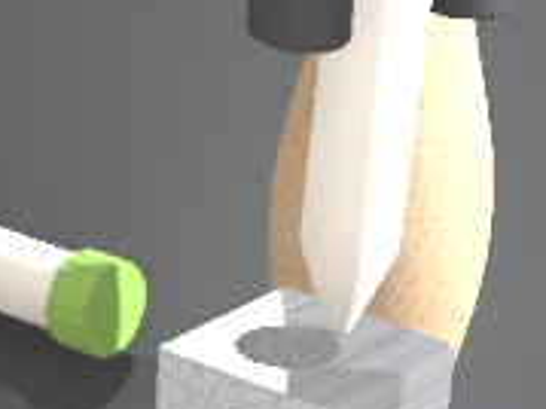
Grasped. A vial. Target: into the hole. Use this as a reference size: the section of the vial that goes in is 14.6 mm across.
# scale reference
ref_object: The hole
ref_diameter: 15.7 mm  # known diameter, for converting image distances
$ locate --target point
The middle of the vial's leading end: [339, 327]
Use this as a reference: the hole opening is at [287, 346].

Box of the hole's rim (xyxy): [234, 325, 340, 368]
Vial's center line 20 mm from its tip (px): [354, 200]
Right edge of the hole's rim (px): [340, 350]
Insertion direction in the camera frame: [-0.03, 0.85, 0.53]
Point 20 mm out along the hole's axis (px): [295, 218]
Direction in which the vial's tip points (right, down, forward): [-0.07, 0.85, 0.53]
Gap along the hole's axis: 1.2 mm
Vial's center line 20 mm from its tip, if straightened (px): [349, 199]
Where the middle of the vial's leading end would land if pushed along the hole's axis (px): [338, 334]
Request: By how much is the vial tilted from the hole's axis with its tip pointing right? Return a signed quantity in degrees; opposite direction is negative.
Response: -2.3
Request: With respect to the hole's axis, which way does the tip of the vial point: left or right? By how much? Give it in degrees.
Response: 2.3° left
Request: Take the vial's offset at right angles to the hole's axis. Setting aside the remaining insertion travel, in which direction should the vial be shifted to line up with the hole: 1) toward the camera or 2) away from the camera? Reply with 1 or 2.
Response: 1
